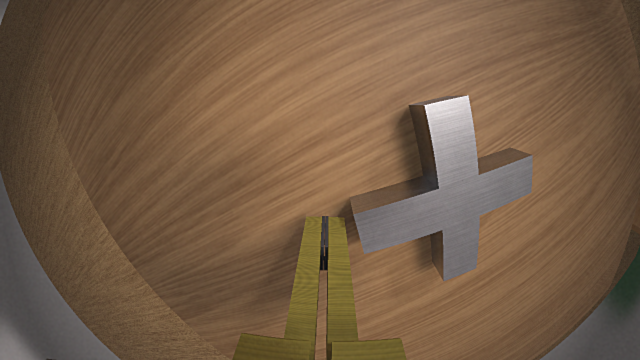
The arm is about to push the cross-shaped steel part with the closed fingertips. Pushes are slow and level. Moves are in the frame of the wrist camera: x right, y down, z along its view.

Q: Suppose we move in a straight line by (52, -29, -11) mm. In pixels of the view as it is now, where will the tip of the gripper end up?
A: (413, 178)

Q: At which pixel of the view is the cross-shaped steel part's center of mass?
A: (451, 195)

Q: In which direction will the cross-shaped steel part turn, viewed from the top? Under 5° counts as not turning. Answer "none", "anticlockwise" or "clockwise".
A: clockwise

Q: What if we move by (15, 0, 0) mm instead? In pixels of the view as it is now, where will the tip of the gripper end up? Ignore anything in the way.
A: (350, 226)

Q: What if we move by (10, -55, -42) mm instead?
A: (349, 119)

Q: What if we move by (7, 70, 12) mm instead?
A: (333, 313)

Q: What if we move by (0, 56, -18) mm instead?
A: (325, 321)

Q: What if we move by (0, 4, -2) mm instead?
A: (324, 234)
